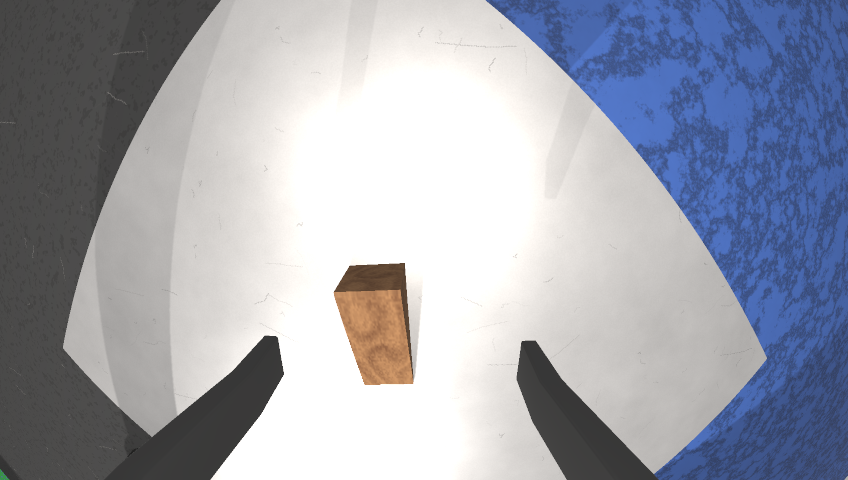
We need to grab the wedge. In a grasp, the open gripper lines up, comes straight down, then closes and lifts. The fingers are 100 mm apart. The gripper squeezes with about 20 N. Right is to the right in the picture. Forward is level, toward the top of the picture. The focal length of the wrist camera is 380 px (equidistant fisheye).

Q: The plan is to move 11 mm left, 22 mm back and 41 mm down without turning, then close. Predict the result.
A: It's held firmly, and lifts cleanly.

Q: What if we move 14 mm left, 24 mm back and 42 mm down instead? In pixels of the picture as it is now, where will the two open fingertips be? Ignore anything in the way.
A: [288, 353] and [470, 359]

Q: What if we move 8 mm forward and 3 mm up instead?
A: [276, 343] and [522, 348]

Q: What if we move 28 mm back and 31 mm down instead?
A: [308, 371] and [499, 374]

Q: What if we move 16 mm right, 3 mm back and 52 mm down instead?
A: [340, 313] and [525, 314]
